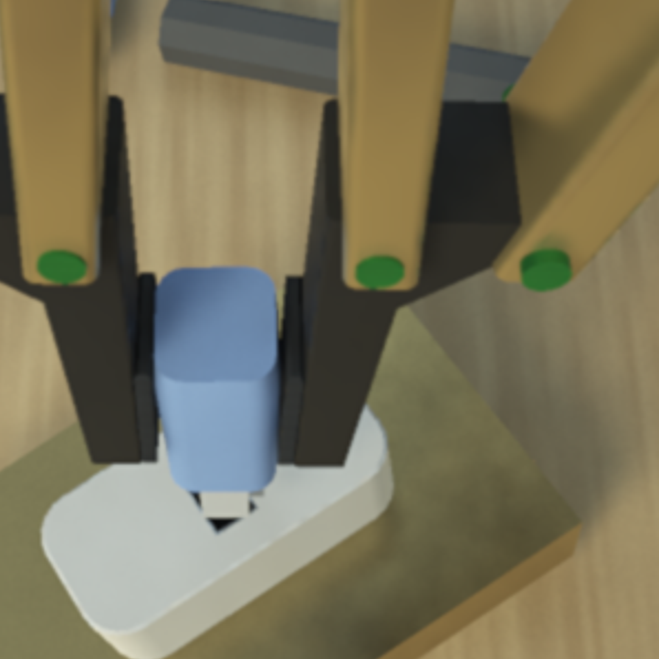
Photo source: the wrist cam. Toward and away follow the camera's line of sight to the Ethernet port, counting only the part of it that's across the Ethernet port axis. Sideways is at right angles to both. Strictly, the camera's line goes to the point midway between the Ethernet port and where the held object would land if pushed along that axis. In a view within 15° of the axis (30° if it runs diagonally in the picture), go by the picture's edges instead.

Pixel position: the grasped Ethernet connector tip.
(226, 480)
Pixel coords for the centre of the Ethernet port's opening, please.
(215, 490)
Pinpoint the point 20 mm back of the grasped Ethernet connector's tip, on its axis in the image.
(222, 425)
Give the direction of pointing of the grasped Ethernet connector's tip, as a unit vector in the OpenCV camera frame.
[0.03, 0.36, 0.93]
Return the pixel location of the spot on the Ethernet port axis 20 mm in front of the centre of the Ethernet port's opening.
(190, 441)
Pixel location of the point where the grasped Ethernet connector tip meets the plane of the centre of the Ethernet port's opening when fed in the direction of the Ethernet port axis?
(236, 502)
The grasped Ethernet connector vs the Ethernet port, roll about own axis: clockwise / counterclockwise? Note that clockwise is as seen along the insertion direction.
clockwise
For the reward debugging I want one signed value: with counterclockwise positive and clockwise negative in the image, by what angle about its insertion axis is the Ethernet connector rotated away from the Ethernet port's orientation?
-32°
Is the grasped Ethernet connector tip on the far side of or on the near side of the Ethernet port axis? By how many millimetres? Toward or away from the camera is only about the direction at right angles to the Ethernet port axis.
3 mm to the near side
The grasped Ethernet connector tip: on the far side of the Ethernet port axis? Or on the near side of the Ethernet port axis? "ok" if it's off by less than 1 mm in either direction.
near side
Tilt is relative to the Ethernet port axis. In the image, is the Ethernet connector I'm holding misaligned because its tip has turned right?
No
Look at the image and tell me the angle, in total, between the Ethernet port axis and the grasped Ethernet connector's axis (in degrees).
8
